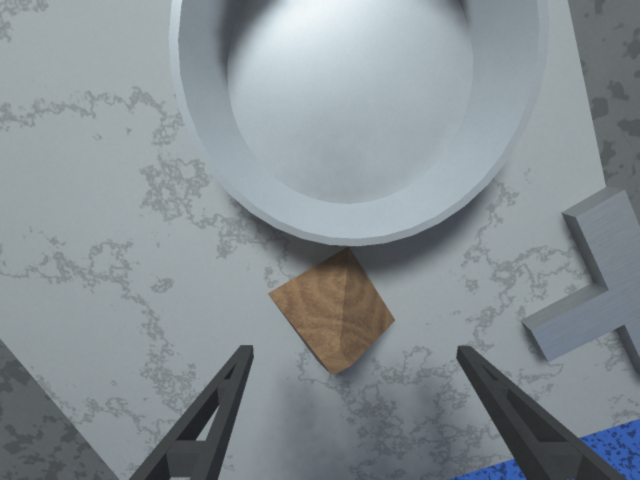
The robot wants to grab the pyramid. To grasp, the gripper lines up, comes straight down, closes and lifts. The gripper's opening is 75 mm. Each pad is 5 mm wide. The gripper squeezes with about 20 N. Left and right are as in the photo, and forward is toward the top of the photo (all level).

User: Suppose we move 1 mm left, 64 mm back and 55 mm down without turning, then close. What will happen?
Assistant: The fingers miss it, and close on air.

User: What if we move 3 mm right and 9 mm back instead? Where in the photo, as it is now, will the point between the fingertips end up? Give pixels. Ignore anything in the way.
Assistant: (362, 371)

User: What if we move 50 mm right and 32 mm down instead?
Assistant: (457, 309)
